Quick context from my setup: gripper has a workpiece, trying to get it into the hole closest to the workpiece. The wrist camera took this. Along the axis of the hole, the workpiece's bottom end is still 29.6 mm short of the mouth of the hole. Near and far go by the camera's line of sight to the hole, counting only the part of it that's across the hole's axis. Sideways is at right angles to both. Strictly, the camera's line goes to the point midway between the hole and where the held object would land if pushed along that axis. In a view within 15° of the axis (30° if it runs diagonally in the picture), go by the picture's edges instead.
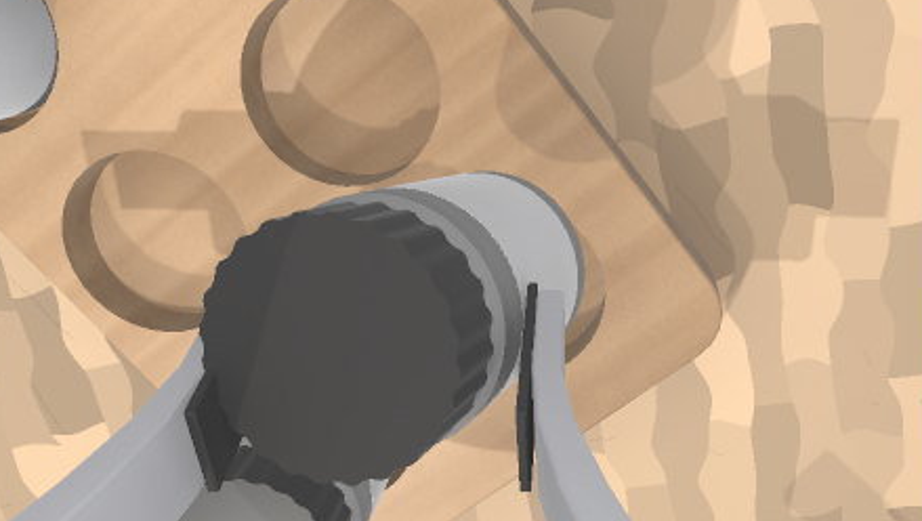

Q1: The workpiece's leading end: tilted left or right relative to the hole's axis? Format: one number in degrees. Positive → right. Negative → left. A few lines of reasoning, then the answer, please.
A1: Leading end at [492, 268]
50 mm back along its center line: [370, 329]
If it were straight, that would be at [440, 388]
The difference has a component of 85.6 px left
At about 7.98 px/mm, that's 85.6 / 7.98 = 10.7 mm
Its rear end leans asin(10.7 / 50) = 12° that way, so its leading end points right
So: 12
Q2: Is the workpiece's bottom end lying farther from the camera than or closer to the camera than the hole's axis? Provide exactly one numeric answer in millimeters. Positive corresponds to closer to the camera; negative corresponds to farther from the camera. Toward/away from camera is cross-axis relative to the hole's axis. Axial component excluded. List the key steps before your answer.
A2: Leading end at [492, 268], hole at [511, 292]
Gap along the axis ≈ 29.6 mm
Pushed straight in, it lands at [512, 223]
Its miss has a component of 64.0 px closer to the camera
Scale that way ≈ 4.57 px/mm
Offset = 64.0 / 4.57 = 14.0 mm
So: 14.0
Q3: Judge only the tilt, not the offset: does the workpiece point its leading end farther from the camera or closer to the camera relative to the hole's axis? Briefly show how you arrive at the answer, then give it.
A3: Leading end at [492, 268]
50 mm back along its center line: [370, 329]
If it were straight, that would be at [440, 388]
The difference has a component of 25.9 px closer to the camera
At about 7.11 px/mm, that's 25.9 / 7.11 = 3.6 mm
Its rear end leans asin(3.6 / 50) = 4° that way, so its leading end points farther from the camera
So: farther
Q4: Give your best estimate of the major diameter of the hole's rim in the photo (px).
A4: 188
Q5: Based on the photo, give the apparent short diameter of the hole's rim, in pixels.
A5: 175
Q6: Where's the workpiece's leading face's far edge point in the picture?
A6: [462, 342]
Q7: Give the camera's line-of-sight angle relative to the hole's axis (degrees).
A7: 20
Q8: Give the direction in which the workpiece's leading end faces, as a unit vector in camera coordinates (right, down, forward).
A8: [0.21, -0.21, 0.95]
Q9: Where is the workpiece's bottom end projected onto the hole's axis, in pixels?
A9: [492, 346]
